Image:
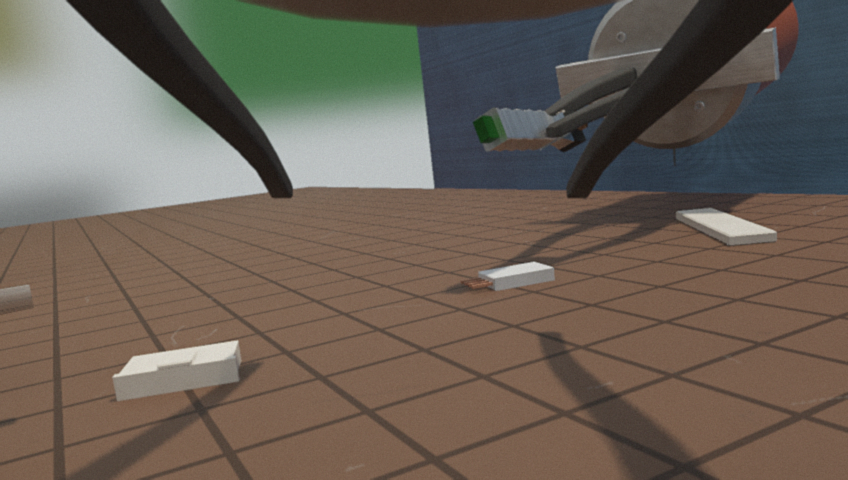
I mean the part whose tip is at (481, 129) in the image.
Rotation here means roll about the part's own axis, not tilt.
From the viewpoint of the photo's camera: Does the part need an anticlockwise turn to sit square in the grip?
no
